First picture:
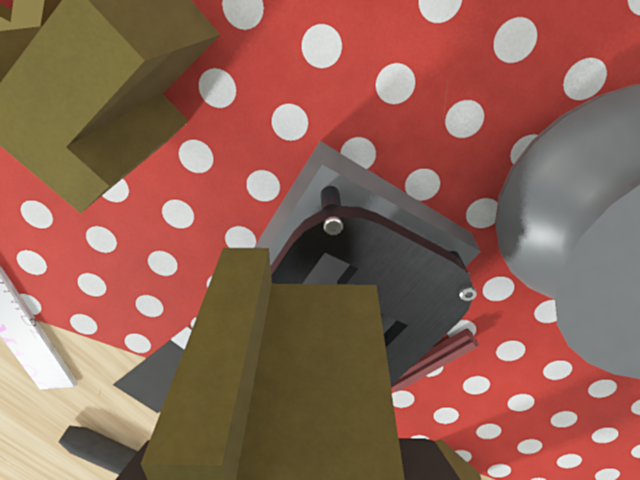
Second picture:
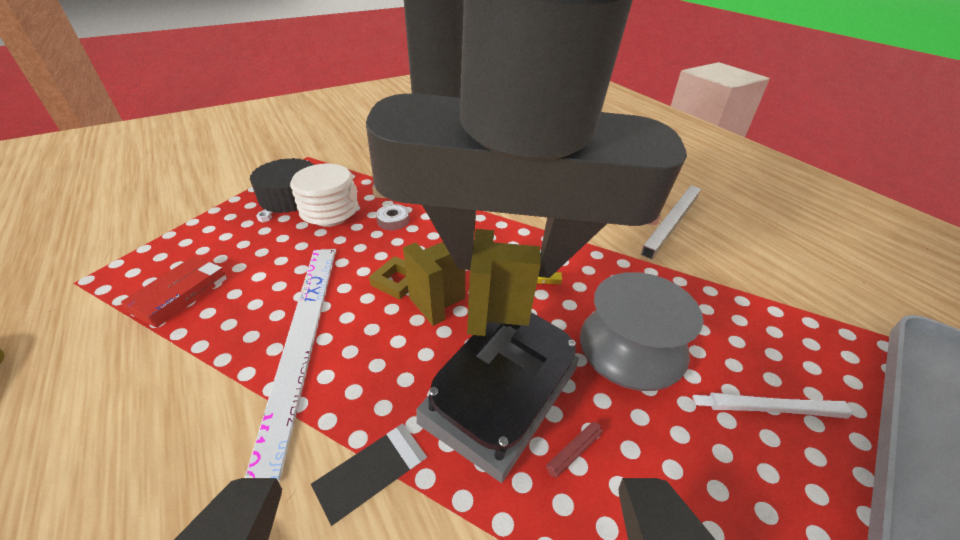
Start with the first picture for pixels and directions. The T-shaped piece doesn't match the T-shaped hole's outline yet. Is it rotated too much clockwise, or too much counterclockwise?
It's rotated too much counterclockwise.

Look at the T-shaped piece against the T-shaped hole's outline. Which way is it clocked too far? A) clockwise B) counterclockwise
B

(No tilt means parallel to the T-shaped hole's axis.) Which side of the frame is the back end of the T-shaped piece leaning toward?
Left

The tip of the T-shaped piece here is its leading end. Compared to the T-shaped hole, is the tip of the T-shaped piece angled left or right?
Right.

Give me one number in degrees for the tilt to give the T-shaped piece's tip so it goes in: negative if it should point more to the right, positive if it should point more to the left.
+3°

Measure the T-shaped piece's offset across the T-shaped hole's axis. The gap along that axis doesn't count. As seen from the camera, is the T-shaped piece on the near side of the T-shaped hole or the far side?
near

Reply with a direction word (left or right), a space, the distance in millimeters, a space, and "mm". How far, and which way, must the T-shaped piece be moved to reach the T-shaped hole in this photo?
right 10.2 mm

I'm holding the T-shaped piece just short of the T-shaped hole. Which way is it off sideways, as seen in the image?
Left.
